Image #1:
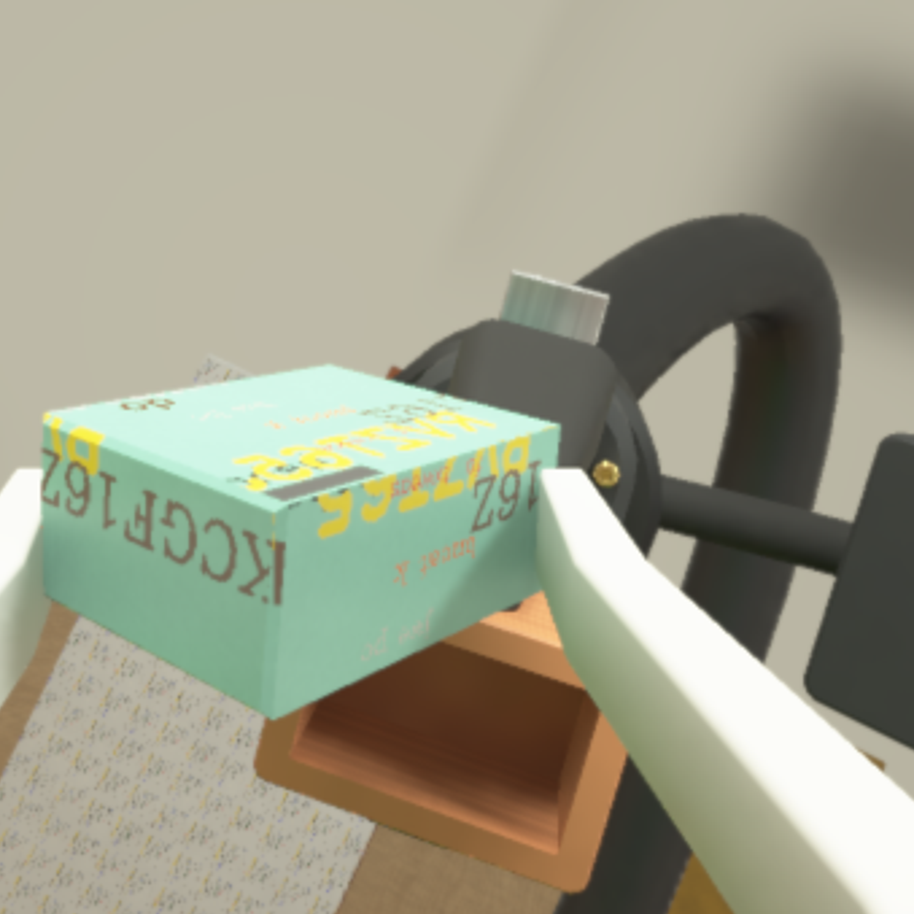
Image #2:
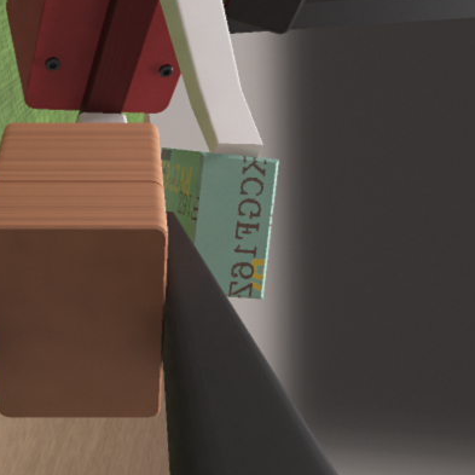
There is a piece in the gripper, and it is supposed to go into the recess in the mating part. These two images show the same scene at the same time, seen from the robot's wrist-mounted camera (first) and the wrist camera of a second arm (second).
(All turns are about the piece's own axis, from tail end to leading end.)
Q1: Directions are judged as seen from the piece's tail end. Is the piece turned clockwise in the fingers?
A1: yes
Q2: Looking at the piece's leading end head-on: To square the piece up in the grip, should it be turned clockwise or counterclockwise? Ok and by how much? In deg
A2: clockwise, 6°
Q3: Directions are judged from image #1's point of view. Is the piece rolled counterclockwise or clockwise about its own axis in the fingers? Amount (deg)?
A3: clockwise, 6°
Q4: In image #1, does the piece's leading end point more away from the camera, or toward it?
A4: away
